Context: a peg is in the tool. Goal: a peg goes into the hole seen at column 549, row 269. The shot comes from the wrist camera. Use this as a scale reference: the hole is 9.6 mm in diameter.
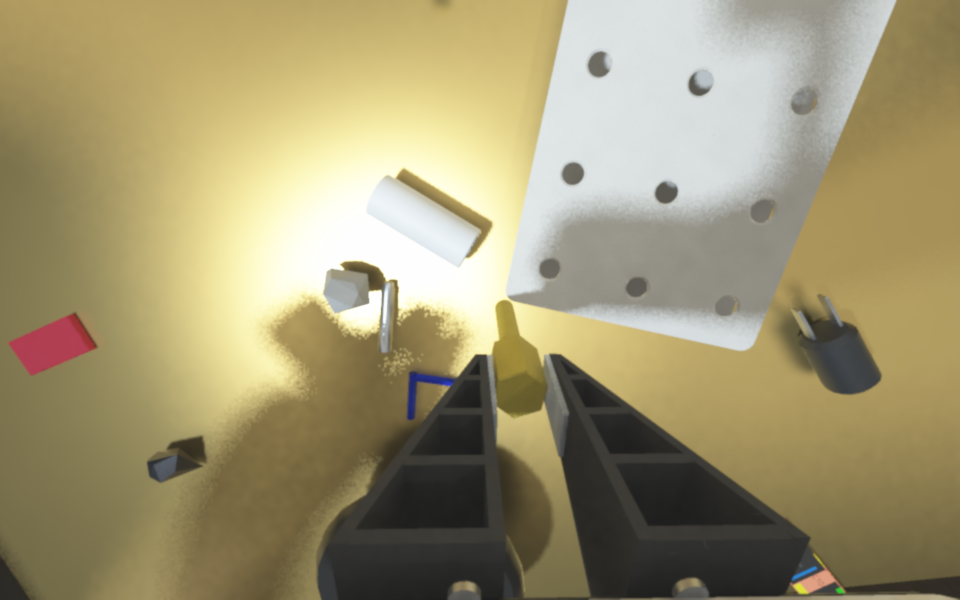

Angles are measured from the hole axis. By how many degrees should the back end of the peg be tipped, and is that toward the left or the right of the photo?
8°, toward the left.
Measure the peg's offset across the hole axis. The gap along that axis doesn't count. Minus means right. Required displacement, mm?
-21 mm
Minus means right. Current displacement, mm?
21 mm
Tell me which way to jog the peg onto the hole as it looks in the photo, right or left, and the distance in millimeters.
Right, 21 millimeters
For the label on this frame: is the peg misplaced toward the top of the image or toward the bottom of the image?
Bottom
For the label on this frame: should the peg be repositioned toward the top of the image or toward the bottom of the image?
Top
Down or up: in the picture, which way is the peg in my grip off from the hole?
down
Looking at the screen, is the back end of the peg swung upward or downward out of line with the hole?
downward
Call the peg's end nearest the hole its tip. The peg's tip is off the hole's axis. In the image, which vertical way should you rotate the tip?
Down
